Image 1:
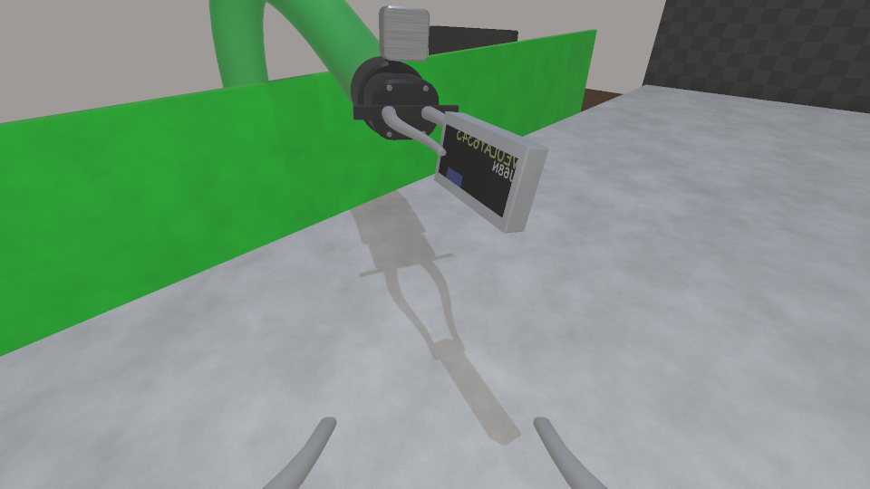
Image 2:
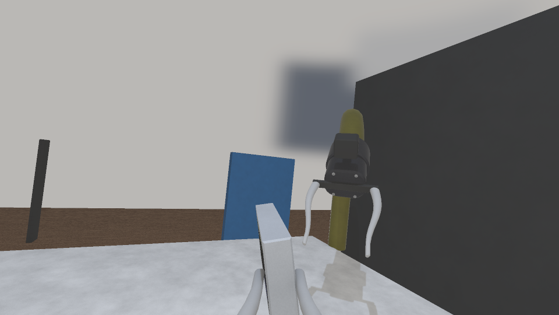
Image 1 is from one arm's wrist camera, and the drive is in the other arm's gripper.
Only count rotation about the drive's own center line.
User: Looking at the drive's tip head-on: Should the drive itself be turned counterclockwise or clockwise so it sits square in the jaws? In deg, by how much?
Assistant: counterclockwise, 6 deg
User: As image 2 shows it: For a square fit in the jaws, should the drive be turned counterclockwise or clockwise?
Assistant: clockwise
